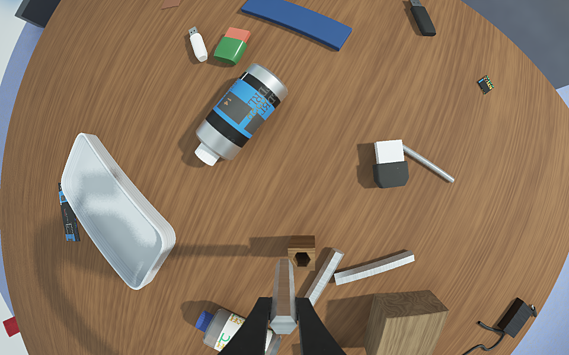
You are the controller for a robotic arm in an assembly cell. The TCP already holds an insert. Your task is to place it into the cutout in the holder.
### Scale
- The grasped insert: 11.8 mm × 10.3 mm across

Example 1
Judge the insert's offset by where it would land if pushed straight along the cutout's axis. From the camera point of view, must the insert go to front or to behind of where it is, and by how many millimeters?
To front, 5.7 mm
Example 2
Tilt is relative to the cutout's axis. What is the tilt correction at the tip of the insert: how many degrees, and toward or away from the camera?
2° toward the camera
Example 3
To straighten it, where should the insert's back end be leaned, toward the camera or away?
It should be leaned away from the camera.
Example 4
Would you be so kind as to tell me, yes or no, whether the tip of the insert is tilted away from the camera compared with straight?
Yes
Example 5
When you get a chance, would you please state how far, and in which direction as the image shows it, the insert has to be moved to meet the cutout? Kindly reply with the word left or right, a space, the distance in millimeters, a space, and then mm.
right 11.0 mm
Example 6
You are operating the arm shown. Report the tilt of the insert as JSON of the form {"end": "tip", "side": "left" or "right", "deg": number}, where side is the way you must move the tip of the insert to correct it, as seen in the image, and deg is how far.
{"end": "tip", "side": "right", "deg": 6}
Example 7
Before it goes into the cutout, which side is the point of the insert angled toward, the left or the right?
It's angled toward the left.
